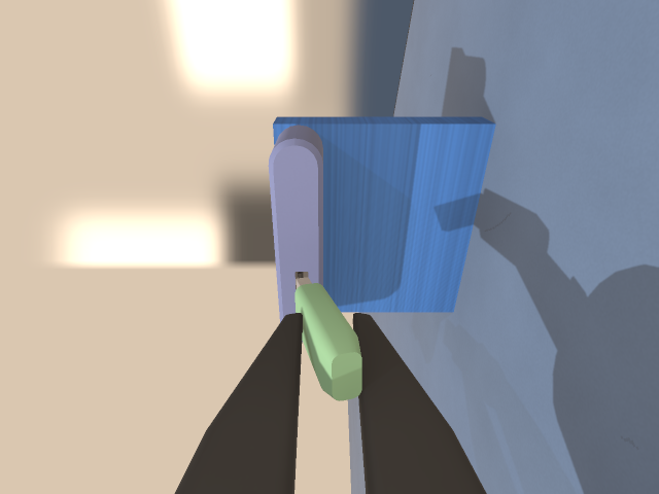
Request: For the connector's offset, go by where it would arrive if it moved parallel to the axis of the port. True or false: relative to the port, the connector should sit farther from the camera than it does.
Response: True
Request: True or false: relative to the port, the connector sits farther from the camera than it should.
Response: False
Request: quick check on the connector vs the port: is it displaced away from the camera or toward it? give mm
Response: toward the camera, 4 mm
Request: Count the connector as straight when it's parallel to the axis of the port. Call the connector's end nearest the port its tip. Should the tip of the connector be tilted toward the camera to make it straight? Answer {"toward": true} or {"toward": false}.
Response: {"toward": true}
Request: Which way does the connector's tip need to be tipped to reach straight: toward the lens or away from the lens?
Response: Toward the lens, by 15°.
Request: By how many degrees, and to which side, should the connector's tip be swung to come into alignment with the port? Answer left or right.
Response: 13 degrees, right
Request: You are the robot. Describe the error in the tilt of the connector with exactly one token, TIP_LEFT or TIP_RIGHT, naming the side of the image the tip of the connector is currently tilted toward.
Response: TIP_LEFT
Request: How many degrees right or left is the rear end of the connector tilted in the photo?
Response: 13° right.
